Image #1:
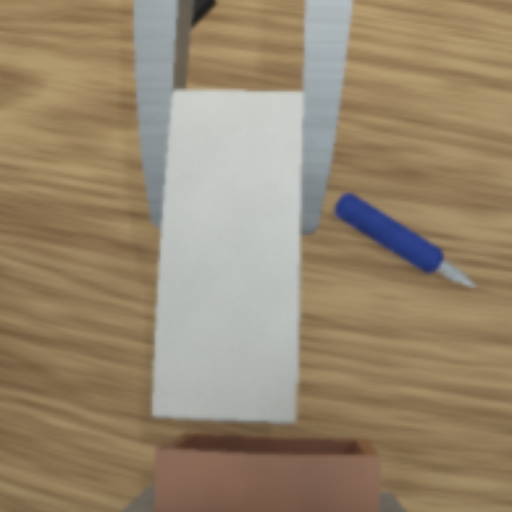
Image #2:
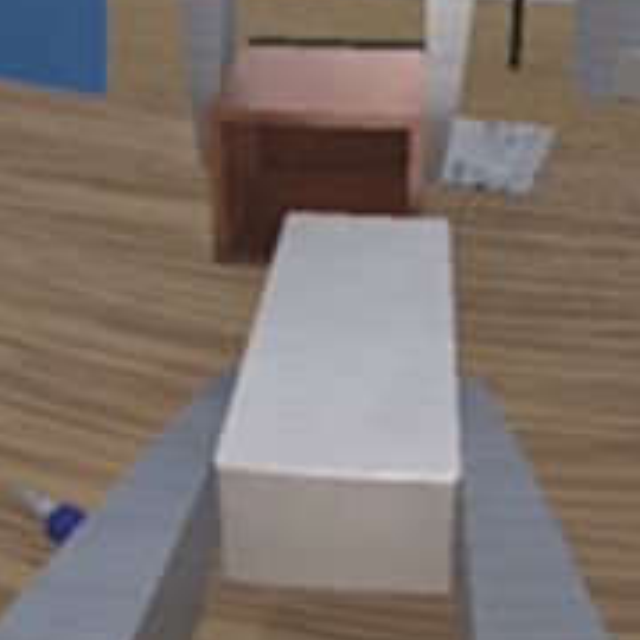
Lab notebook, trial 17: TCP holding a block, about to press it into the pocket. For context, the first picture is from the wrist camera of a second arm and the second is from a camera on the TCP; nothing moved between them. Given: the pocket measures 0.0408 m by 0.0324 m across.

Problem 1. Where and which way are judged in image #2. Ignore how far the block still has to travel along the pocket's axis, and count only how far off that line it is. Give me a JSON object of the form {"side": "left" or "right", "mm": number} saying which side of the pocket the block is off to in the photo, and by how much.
{"side": "right", "mm": 14}

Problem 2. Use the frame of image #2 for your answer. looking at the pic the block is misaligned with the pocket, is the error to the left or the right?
to the right

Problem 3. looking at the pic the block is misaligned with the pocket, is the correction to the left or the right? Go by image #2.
to the left

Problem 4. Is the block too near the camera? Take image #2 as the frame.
No

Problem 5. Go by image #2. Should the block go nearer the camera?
Yes
